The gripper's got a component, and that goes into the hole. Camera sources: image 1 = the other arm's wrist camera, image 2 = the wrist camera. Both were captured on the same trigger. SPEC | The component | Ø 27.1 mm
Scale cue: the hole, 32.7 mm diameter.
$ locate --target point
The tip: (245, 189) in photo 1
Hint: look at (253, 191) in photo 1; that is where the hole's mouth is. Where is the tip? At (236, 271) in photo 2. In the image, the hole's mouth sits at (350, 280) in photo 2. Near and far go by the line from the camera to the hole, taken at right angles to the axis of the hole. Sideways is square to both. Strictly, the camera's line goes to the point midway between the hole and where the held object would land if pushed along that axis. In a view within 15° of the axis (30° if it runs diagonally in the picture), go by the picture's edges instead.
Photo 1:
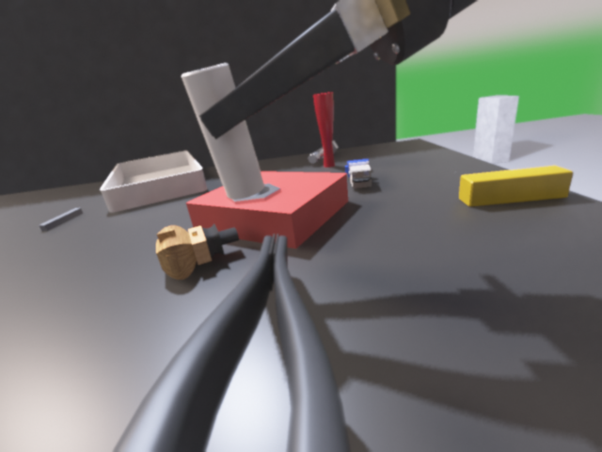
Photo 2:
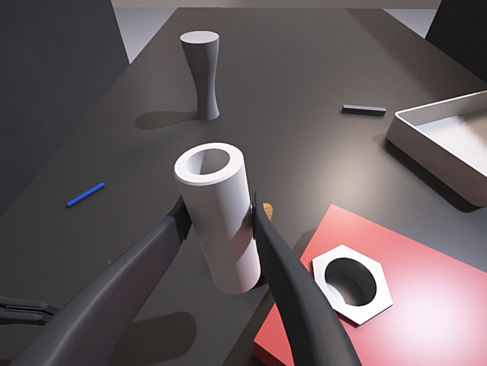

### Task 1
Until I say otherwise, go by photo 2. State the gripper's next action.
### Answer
Swing the component's tail end 9° right and 2° to the near side, pivoting on its tip. Move the component 64.2 mm right and 34.4 mm to the far side. Then push it straight in.
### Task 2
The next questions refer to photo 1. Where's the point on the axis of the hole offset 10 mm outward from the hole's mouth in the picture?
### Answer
(251, 181)
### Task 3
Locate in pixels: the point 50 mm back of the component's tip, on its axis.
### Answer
(221, 117)
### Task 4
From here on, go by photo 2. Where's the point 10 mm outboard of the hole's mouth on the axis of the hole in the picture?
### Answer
(354, 273)
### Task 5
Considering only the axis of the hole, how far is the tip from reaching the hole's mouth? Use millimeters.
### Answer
22.6 mm
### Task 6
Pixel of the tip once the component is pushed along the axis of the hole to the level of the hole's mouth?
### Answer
(237, 288)
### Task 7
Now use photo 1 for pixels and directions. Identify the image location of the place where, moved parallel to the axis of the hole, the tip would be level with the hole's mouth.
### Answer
(252, 219)
